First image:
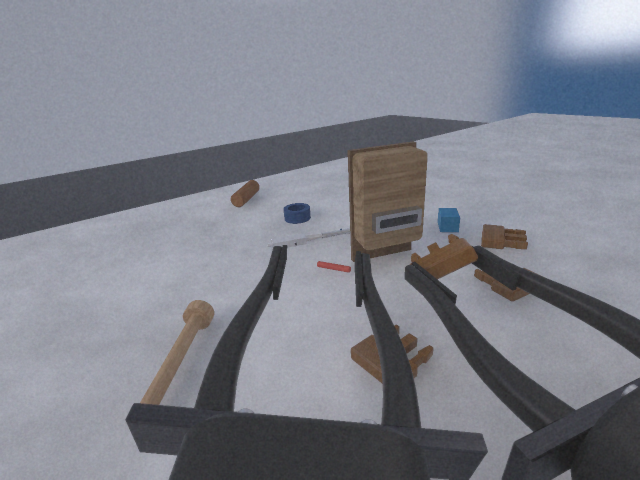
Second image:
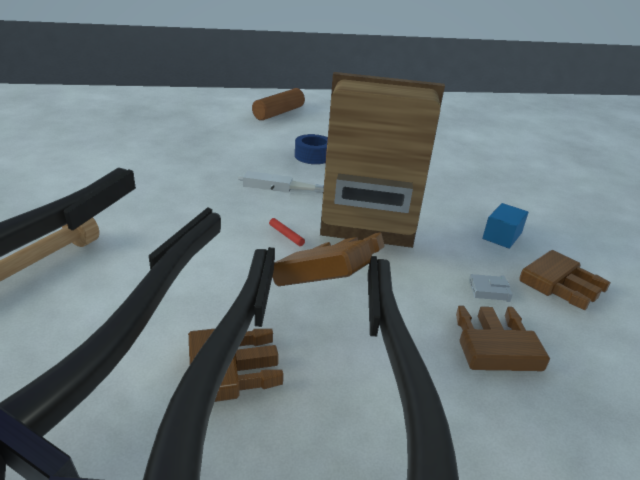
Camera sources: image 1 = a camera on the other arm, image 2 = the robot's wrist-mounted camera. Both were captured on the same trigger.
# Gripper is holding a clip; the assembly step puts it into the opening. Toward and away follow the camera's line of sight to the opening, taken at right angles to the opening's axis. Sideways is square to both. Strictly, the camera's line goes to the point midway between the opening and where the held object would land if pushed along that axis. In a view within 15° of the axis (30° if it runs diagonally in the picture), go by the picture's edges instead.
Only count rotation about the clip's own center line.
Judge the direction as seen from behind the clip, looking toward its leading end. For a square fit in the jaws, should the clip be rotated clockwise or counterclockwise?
Clockwise
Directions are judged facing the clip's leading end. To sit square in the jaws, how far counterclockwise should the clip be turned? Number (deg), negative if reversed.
23
